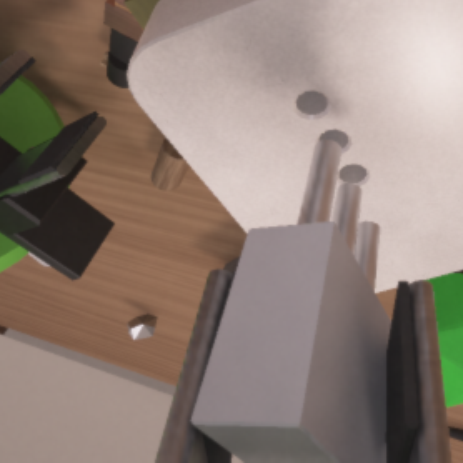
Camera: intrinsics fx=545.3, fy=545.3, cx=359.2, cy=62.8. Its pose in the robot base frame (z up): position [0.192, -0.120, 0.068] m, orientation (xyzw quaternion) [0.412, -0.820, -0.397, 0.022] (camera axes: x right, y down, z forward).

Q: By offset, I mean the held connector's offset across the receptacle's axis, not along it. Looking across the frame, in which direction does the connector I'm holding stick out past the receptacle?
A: To the right.
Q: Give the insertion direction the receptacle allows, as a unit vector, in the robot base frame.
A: [0.14, 0.35, -0.93]
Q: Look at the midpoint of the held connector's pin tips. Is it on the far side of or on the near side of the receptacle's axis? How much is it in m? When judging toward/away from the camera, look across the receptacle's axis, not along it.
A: near side, 0.0070 m
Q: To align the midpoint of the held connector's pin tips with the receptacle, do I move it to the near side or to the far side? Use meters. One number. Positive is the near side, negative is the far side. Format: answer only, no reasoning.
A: -0.0070
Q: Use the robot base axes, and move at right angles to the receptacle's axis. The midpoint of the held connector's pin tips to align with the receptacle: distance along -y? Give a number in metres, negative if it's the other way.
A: -0.0064
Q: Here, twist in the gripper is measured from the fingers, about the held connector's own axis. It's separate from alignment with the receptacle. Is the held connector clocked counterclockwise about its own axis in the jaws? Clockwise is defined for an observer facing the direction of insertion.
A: yes
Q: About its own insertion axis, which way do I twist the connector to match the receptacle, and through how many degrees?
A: Counterclockwise, through 3 degrees.
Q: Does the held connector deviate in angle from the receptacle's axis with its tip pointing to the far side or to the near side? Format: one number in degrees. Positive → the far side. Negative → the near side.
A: -4
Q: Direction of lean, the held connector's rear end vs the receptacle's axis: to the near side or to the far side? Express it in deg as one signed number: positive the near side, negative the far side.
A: -4
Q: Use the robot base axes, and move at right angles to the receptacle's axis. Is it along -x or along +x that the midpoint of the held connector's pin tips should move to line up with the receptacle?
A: -x
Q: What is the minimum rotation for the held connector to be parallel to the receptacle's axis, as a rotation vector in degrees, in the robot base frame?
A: [10, -4, 0]
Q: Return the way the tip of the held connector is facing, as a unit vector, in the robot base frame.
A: [0.07, 0.18, -0.98]
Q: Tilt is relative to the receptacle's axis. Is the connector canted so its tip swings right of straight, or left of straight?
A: Right
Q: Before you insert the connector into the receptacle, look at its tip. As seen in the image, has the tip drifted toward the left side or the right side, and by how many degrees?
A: The right side, 10 degrees
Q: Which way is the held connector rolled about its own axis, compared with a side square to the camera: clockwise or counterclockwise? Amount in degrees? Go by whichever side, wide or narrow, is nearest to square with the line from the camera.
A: counterclockwise, 24°
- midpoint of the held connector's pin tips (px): (350,191)
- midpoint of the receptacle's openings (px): (333,142)
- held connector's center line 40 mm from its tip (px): (311,442)
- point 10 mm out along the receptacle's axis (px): (334,176)
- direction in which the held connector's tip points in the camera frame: [0.11, -0.64, 0.76]
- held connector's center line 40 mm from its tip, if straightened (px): (365,436)
